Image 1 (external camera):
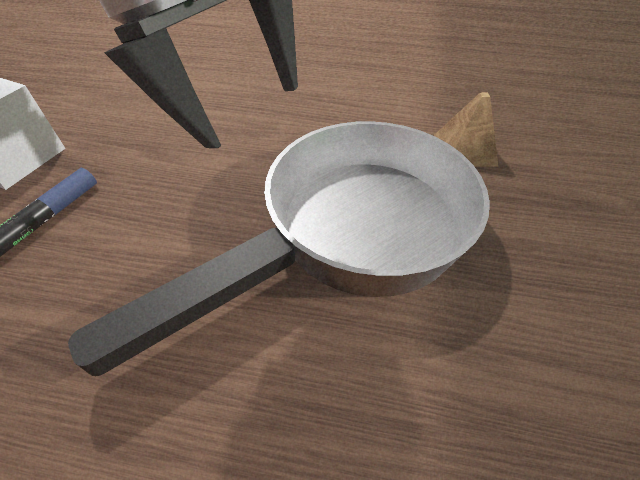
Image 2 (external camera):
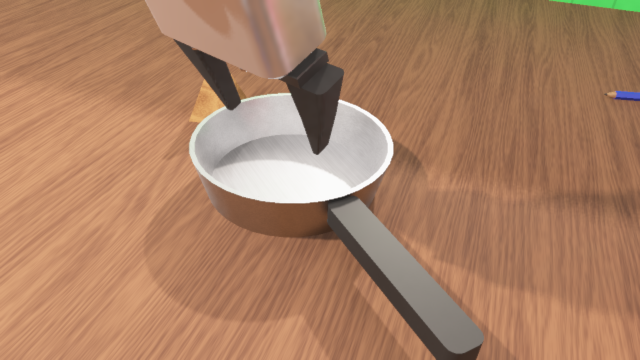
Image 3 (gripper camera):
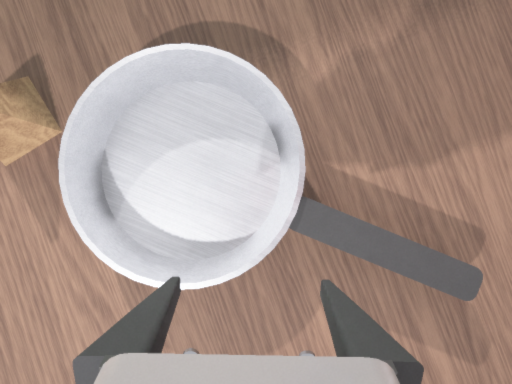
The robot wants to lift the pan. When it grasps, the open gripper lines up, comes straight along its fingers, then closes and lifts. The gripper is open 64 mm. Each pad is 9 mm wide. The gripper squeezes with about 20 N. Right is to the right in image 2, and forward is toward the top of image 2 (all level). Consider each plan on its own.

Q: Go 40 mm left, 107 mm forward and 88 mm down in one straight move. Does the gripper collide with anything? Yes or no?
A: Yes

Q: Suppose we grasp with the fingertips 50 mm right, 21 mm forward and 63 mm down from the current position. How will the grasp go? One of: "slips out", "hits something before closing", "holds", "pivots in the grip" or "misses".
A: pivots in the grip
